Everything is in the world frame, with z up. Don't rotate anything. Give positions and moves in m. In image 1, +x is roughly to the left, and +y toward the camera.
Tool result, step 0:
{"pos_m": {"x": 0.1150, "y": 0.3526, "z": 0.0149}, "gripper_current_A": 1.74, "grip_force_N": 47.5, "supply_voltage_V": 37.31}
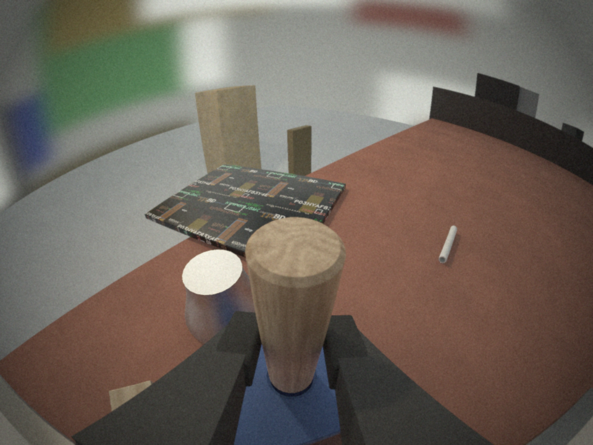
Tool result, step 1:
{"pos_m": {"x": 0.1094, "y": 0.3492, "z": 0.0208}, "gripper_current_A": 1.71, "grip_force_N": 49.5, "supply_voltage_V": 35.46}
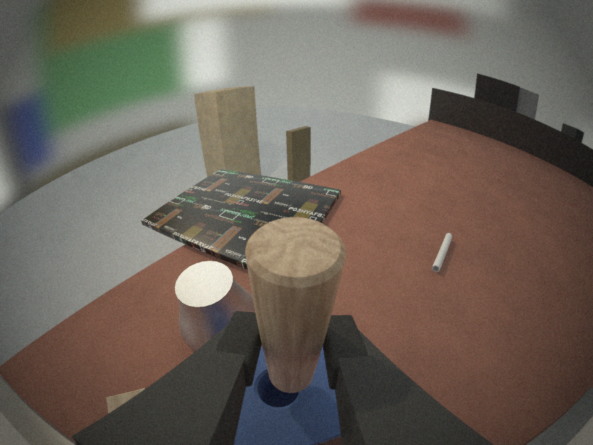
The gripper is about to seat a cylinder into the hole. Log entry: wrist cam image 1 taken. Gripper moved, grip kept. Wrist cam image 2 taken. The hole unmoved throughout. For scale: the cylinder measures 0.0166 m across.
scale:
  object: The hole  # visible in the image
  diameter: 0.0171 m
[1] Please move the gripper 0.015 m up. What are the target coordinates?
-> {"x": 0.1094, "y": 0.3492, "z": 0.0358}
